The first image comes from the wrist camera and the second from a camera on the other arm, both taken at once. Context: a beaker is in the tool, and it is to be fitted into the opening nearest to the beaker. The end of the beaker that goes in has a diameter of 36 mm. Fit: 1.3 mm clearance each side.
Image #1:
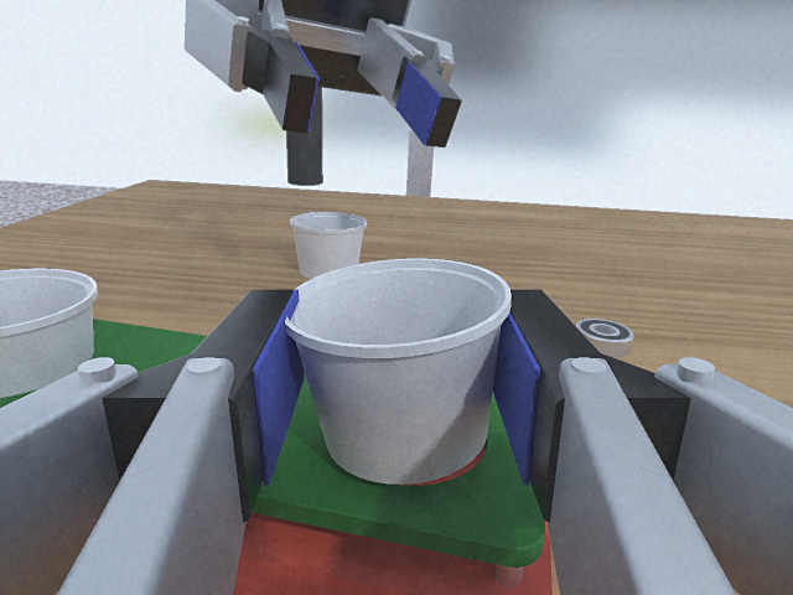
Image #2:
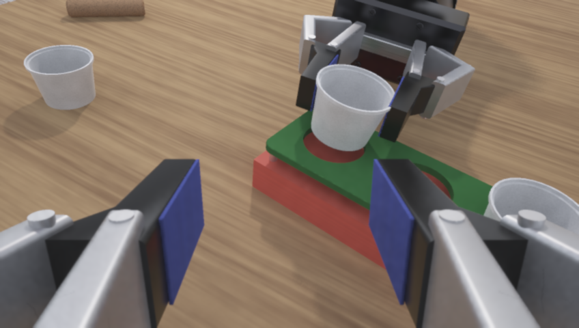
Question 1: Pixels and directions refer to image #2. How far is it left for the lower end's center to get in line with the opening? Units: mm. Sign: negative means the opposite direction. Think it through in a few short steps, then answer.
Lower end at (339, 131), opening at (334, 142)
Gap along the axis ≈ 4.7 mm
Pushed straight in, it lands at (338, 137)
Its miss has a component of 2.5 px right
Scale that way ≈ 1.64 px/mm
Offset = 2.5 / 1.64 = 1.5 mm
Answer: 1.5
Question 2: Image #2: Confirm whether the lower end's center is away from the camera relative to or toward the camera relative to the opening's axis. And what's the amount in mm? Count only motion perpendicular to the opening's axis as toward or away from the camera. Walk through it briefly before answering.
Image #2: lower end at (339, 131), opening at (334, 142)
Image #1: lower end at (406, 428), opening at (406, 429)
Let g be the gap along the axis, d the offset away from image #2's camera, and s the offset to the right in image #2
s ≈ 1.6 mm
In image #2 it looks 7.3 mm out along the axis: 0.8 g + 0.6 d = 7.3
In image #1 it looks 0.3 mm out along the axis: 0.82 g - 0.56 d - 0.15 s = 0.3
Solving: g = 4.7 mm, d = 5.9 mm
Answer: Away, 5.9 mm
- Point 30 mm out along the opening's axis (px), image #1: (413, 313)
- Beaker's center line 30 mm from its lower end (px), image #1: (396, 305)
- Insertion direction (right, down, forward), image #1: [-0.05, 0.93, 0.37]
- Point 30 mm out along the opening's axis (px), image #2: (343, 100)
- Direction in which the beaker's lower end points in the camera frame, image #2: [-0.21, 0.71, 0.68]
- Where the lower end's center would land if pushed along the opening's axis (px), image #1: (405, 445)
